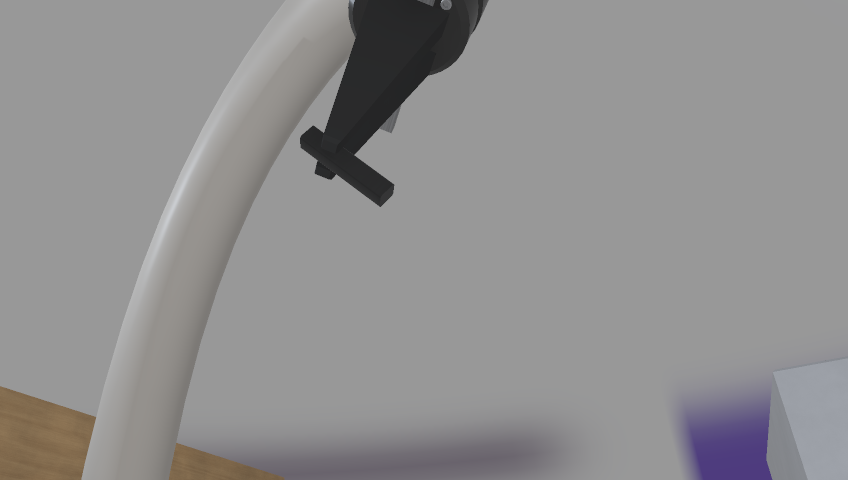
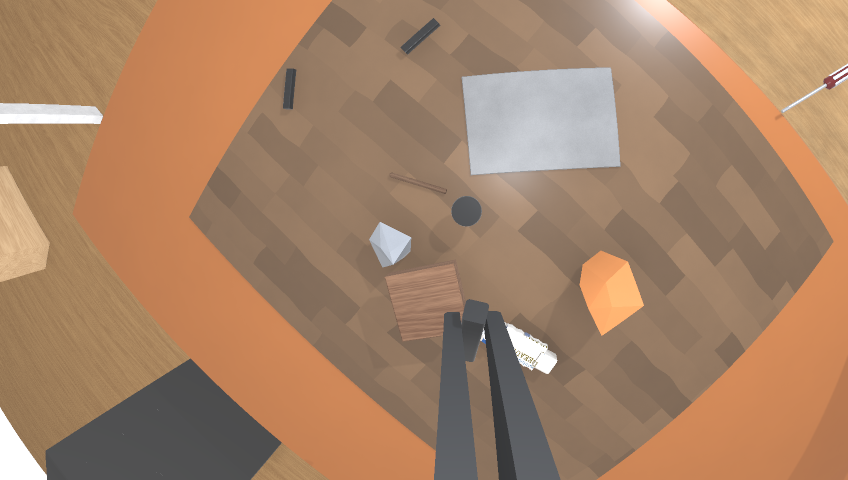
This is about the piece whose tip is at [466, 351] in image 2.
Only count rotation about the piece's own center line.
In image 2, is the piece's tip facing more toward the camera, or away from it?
Away
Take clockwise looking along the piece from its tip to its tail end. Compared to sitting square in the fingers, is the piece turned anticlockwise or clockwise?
Anticlockwise
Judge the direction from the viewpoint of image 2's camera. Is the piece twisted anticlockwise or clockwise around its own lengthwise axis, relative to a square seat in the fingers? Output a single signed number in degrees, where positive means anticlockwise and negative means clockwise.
-16
